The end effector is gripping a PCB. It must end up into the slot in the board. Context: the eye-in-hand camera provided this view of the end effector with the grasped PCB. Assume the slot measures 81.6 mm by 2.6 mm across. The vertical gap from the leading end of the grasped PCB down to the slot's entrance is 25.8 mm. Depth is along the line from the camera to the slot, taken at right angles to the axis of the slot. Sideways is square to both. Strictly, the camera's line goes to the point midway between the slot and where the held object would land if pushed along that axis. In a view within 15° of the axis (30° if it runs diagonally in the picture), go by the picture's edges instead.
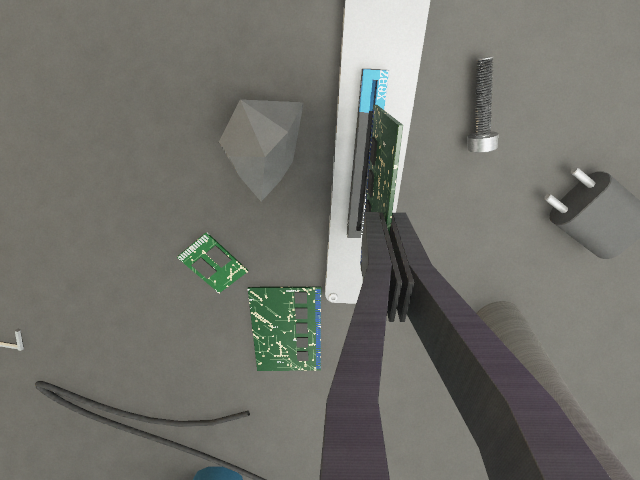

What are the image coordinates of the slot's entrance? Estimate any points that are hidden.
(366, 163)
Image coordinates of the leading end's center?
(367, 193)
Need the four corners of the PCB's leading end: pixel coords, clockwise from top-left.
(373, 108), (376, 109), (363, 261), (360, 261)
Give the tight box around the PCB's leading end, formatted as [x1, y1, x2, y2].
[360, 108, 376, 261]
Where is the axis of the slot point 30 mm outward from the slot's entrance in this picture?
(374, 180)
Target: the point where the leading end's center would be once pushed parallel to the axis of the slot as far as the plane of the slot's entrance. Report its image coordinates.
(361, 176)
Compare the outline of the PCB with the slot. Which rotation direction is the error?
Counterclockwise
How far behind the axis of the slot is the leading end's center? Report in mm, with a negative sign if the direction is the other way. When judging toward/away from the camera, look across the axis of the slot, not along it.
+6
